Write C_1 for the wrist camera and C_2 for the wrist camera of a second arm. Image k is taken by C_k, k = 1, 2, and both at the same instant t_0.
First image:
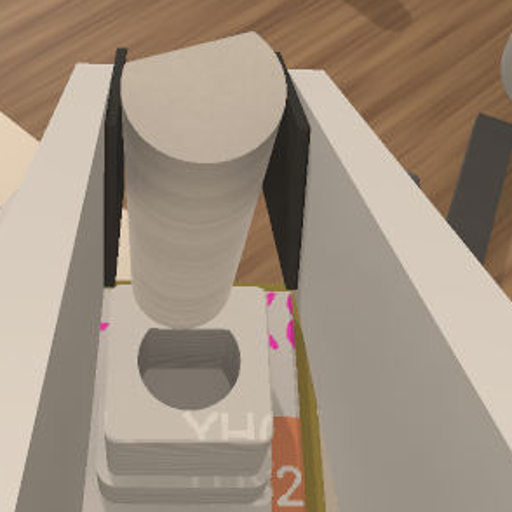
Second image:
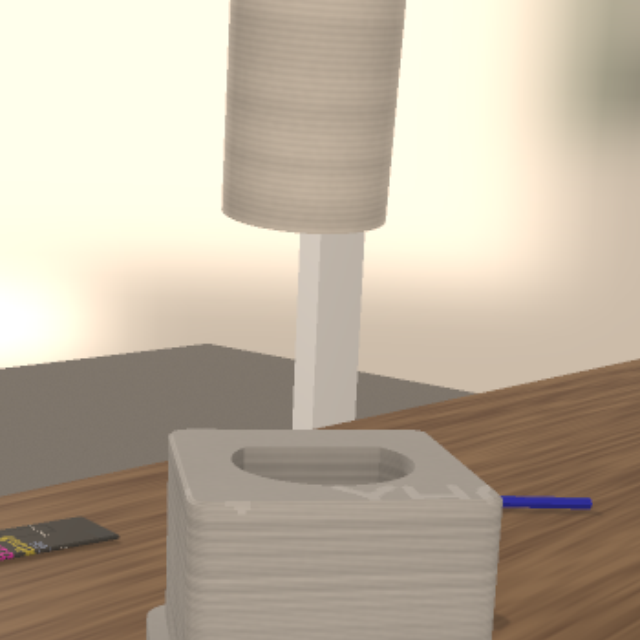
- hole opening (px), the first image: (189, 359)
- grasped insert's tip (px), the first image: (181, 279)
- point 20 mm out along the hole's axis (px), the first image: (195, 311)
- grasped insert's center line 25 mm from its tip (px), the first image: (187, 227)
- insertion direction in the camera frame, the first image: [-0.06, 0.59, 0.80]
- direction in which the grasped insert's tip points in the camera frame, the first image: [-0.05, 0.44, 0.90]
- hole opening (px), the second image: (323, 460)
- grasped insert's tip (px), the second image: (303, 213)
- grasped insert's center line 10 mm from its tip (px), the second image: (311, 107)
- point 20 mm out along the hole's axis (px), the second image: (332, 254)
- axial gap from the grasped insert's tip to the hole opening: 23.5 mm
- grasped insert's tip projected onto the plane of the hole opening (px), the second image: (294, 451)
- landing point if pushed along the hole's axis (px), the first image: (176, 337)

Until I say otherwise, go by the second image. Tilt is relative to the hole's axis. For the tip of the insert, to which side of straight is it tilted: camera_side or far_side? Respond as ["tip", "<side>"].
["tip", "far_side"]

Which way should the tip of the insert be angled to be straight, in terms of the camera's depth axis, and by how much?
Toward the camera, 10°

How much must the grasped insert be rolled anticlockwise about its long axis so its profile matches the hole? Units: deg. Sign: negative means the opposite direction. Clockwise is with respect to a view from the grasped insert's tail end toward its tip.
-17

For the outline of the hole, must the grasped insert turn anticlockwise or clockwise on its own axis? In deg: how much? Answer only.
17 degrees clockwise

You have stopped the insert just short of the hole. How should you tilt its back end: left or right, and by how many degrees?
Left, 2°

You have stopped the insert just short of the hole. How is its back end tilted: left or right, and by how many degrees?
Right, 2°

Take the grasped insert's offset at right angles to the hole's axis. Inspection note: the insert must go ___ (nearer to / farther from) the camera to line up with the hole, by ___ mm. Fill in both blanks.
Nearer to, 3.4 mm

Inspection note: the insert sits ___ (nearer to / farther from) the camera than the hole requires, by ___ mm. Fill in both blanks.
Farther from, 3.4 mm

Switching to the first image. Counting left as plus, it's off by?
2.6 mm

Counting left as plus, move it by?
-2.6 mm
